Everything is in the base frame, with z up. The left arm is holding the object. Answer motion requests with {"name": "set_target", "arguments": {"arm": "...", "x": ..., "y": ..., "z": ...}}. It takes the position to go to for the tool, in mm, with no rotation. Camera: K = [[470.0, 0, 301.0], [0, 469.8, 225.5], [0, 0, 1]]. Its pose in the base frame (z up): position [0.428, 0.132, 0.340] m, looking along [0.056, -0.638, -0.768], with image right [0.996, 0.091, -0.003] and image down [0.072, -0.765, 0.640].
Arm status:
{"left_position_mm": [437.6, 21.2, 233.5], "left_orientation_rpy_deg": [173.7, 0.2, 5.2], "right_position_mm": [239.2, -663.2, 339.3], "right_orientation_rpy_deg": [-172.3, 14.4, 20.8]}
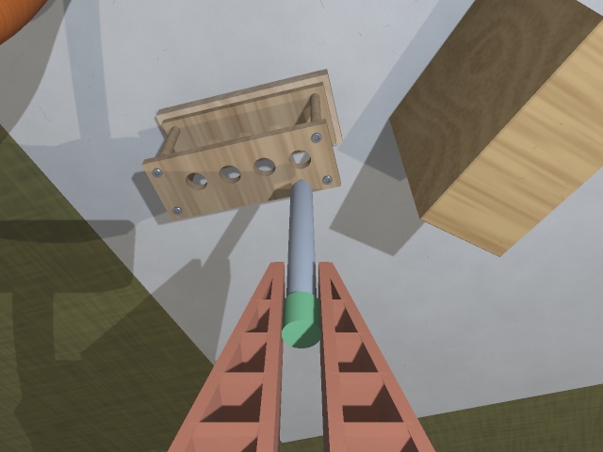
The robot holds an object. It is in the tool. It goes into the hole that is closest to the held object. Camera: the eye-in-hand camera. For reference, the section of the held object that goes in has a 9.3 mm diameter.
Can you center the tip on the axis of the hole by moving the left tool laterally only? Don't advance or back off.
{"name": "set_target", "arguments": {"arm": "left", "x": 436.6, "y": 23.8, "z": 233.5}}
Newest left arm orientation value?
[173.7, 0.2, 5.2]
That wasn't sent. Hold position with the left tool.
{"name": "set_target", "arguments": {"arm": "left", "x": 437.6, "y": 21.2, "z": 233.5}}
